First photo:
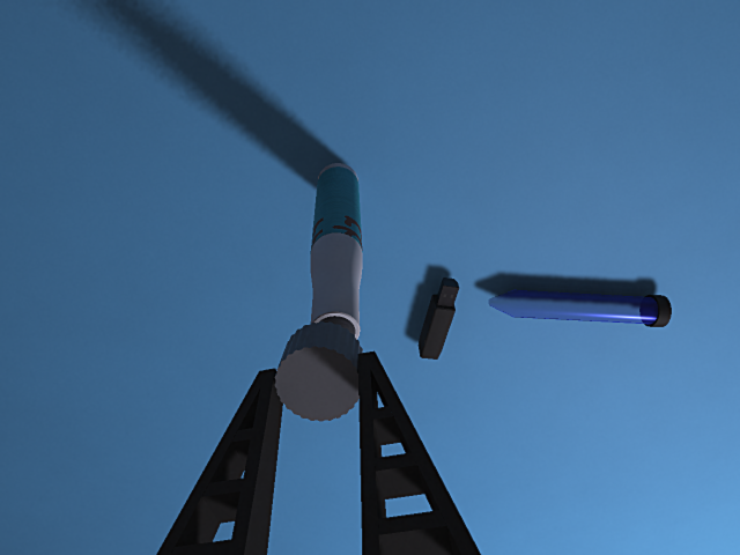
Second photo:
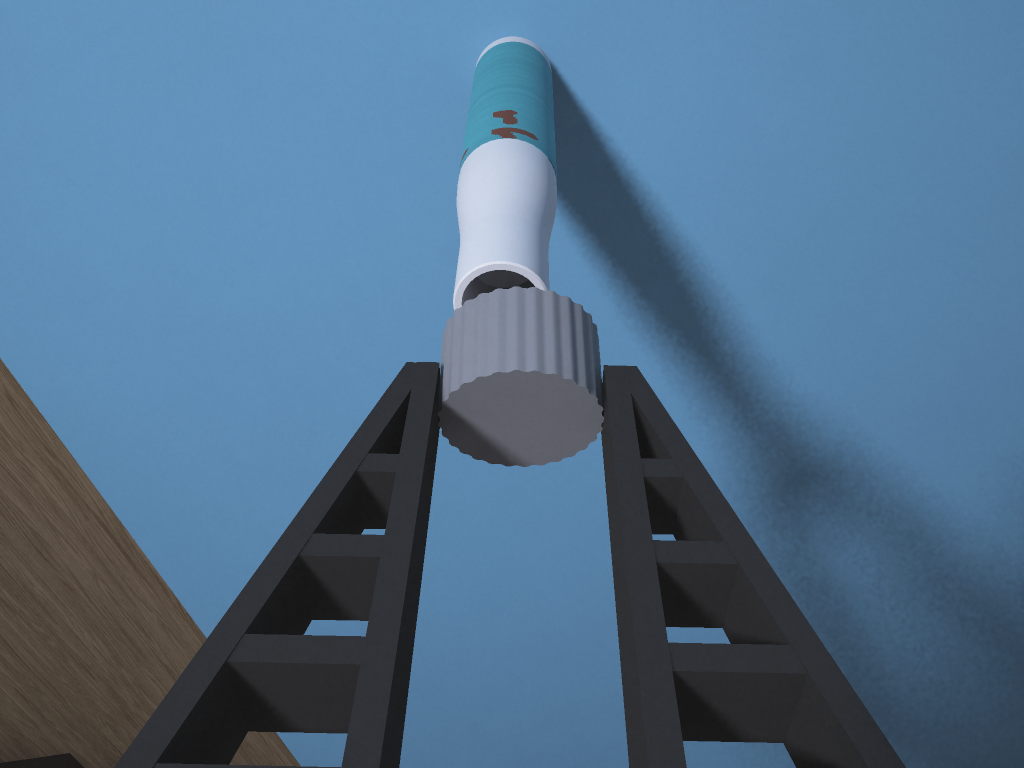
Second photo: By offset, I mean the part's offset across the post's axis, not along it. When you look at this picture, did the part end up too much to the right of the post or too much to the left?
right
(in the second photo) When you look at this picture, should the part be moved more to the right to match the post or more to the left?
left
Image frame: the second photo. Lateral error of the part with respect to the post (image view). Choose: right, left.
Right
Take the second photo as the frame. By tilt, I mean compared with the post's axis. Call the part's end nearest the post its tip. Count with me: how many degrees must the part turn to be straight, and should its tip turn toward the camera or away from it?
15 degrees, away from the camera.
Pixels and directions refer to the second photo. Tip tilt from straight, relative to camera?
15° toward the camera.
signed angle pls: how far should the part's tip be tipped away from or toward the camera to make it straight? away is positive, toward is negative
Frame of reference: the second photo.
+15°
